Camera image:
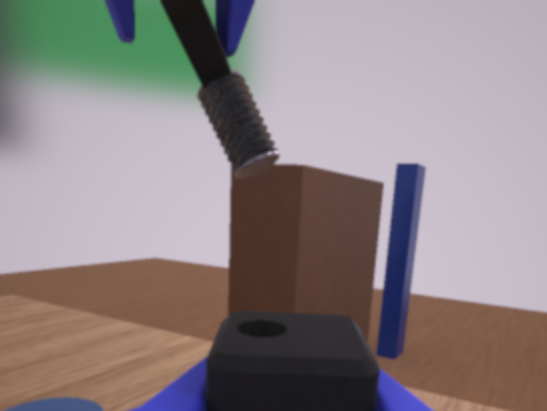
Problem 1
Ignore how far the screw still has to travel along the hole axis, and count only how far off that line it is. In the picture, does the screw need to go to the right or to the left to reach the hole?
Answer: It needs to go to the right.

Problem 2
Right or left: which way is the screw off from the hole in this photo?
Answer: It's off to the left.

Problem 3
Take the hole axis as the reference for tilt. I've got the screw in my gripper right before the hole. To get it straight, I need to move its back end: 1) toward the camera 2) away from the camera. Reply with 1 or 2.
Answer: 1

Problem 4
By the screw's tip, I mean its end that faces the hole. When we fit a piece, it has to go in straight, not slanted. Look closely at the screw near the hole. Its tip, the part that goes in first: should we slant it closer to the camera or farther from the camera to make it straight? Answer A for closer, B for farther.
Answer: B

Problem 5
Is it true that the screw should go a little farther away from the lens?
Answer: No

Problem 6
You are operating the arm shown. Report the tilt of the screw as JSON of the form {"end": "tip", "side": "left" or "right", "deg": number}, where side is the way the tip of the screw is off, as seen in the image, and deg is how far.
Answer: {"end": "tip", "side": "right", "deg": 28}
